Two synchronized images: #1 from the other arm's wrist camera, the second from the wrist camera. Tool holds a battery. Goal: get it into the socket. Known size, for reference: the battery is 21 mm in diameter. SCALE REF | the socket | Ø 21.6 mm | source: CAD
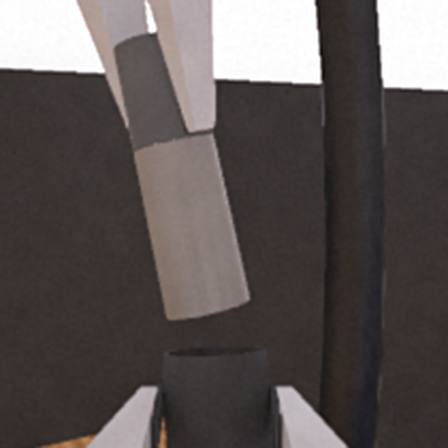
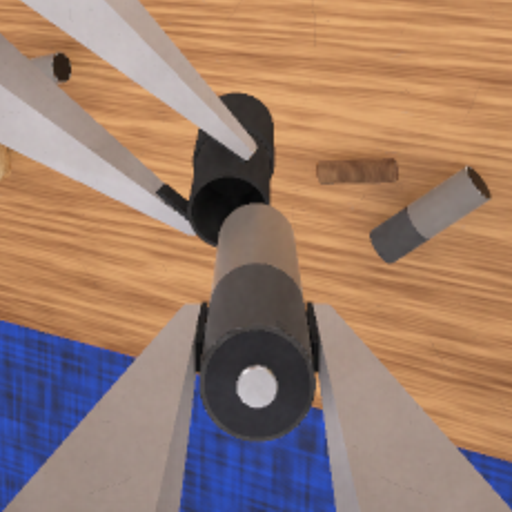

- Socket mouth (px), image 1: (214, 351)
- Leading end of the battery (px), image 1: (208, 309)
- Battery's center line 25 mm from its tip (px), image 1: (187, 209)
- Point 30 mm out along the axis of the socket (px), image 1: (209, 219)
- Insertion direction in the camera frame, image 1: [0.04, 0.96, -0.28]
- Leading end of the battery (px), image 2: (256, 241)
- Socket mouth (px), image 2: (229, 211)
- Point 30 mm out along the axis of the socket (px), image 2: (223, 275)
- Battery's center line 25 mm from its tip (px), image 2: (256, 279)
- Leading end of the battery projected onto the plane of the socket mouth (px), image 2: (257, 224)
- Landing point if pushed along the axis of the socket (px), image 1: (210, 347)
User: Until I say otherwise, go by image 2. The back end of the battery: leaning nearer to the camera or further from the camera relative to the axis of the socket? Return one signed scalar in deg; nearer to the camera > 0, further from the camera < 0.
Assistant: 11.6
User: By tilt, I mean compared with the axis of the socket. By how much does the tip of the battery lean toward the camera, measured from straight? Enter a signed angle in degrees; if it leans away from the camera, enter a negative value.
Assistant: -11.6°
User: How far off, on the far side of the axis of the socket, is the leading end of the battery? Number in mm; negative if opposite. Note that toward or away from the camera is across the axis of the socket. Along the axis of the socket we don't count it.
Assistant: 3.3
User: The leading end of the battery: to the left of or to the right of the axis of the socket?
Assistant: Right
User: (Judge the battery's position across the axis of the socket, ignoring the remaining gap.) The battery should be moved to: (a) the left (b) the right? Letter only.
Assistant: a
